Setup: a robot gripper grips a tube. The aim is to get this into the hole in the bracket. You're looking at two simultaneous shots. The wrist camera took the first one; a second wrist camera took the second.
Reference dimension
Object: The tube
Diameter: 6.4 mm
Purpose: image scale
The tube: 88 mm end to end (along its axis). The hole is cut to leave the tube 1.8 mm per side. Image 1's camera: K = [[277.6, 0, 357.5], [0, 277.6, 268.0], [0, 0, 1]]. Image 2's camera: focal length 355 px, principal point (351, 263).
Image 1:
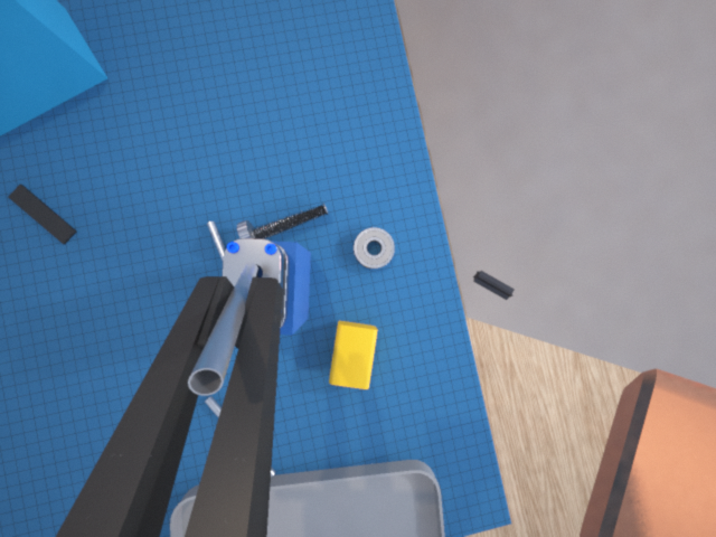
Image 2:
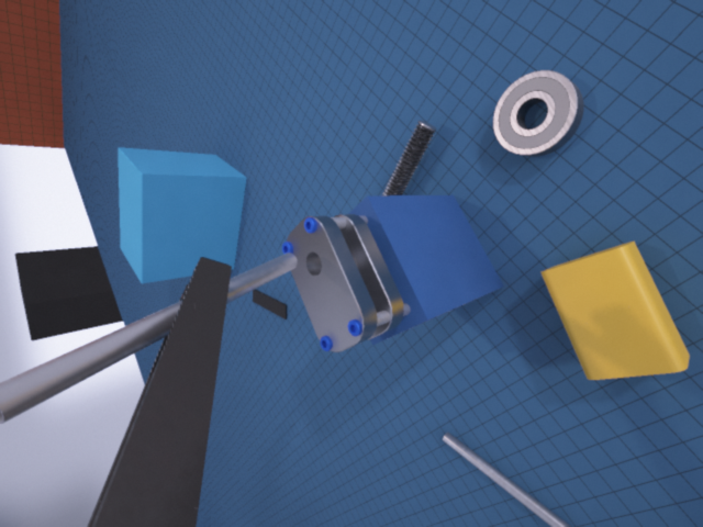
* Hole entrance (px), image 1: (253, 273)
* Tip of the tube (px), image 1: (250, 268)
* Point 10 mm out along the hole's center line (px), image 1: (247, 272)
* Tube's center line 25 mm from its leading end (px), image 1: (244, 284)
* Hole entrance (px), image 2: (313, 264)
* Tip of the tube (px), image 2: (290, 260)
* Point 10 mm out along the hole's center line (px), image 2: (293, 267)
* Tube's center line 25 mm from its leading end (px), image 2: (245, 282)
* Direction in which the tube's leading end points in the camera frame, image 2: [0.42, -0.28, 0.86]
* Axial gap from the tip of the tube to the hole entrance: 12.0 mm
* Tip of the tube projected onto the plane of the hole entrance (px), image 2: (314, 256)
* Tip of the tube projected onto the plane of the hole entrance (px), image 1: (258, 269)
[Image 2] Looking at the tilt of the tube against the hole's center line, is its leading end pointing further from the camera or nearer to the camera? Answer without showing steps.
Further
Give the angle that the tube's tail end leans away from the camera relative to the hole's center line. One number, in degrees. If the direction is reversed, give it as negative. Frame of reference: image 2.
-18
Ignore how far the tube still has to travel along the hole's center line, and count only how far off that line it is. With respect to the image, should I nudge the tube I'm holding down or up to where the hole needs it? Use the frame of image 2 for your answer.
down
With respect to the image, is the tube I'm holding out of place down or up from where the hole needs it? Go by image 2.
up
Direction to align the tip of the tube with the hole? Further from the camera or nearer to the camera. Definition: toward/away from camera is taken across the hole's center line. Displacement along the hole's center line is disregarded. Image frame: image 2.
Further
